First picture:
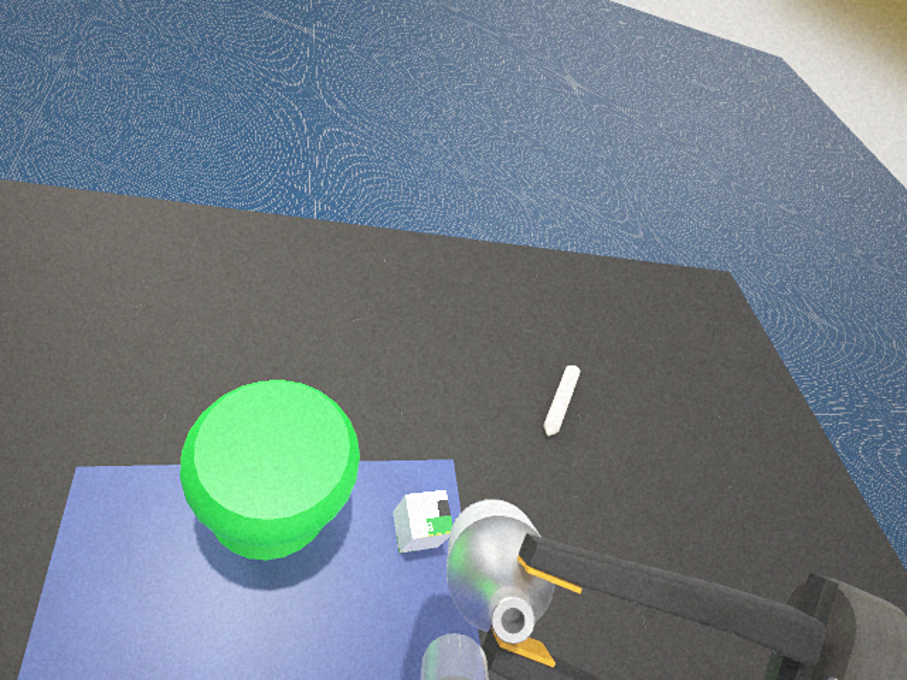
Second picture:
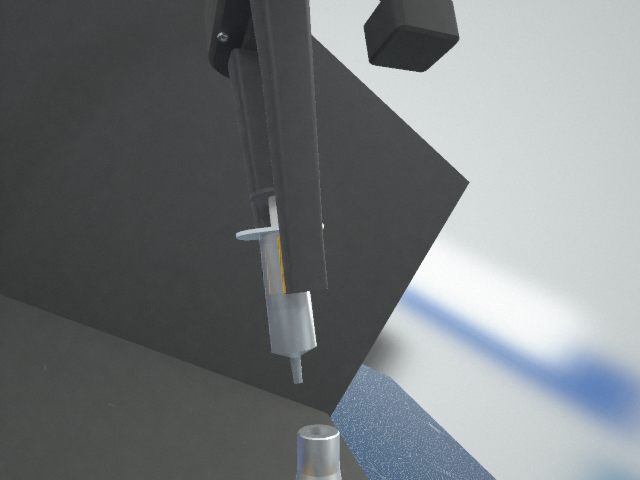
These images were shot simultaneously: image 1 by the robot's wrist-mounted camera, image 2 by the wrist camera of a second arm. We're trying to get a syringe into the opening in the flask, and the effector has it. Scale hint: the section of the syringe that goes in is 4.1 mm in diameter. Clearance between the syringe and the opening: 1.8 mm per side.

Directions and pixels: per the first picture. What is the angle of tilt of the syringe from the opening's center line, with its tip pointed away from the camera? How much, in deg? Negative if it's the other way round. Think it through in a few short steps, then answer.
If it were straight, the syringe would be seen about 22° from end-on
It's seen about 30° from end-on
Its back end leans 30 - 22 = 8° farther from the camera, so its tip points closer to the camera
=> -8
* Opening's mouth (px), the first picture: [513, 620]
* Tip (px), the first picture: [454, 638]
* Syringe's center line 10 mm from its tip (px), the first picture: [454, 659]
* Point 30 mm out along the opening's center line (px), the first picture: [525, 666]
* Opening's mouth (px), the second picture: [318, 431]
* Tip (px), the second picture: [298, 382]
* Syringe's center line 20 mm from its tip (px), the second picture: [292, 330]
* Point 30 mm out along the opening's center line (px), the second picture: [318, 338]
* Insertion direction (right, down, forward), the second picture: [0.00, 0.99, -0.17]
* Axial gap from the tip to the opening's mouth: 12.0 mm
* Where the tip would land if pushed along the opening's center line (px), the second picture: [297, 415]
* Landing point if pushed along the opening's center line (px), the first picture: [454, 622]
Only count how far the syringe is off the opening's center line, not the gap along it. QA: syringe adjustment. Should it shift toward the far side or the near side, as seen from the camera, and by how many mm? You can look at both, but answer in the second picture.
Near side, 17.2 mm
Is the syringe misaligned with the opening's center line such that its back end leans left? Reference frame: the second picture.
Yes
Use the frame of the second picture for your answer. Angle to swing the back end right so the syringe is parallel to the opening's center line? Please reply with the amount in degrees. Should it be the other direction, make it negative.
7
